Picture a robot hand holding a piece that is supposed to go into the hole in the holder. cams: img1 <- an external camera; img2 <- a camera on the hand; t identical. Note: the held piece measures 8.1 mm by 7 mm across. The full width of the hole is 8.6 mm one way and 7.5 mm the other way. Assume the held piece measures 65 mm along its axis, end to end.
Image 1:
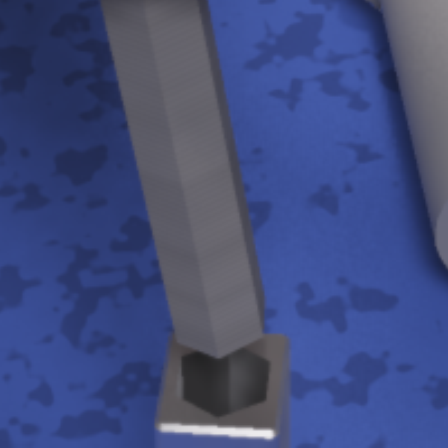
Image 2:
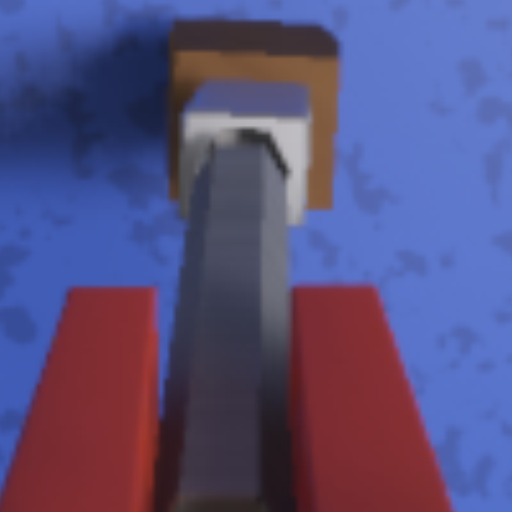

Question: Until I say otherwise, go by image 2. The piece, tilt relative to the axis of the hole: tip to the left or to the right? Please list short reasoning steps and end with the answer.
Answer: Tip at (239, 183)
50 mm back along its center line: (225, 432)
If it were straight, that would be at (198, 329)
The difference has a component of 25.9 px to the right
At about 16.9 px/mm, that's 25.9 / 16.9 = 1.5 mm
Its back end leans asin(1.5 / 50) = 2° that way, so its tip points to the left
Answer: Left

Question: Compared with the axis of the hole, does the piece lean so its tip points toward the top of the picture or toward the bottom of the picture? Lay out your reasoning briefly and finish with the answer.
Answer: Tip at (239, 183)
50 mm back along its center line: (225, 432)
If it were straight, that would be at (198, 329)
The difference has a component of 104.2 px toward the bottom of the picture
At about 16.26 px/mm, that's 104.2 / 16.26 = 6.4 mm
Its back end leans asin(6.4 / 50) = 7° that way, so its tip points toward the top of the picture
Answer: Up
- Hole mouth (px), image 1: (223, 378)
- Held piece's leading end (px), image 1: (221, 322)
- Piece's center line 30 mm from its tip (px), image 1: (165, 54)
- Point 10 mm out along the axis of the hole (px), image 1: (222, 294)
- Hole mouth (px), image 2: (243, 170)
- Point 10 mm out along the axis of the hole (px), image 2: (237, 189)
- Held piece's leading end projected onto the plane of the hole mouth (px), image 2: (243, 170)
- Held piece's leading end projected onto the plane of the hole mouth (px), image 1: (222, 378)
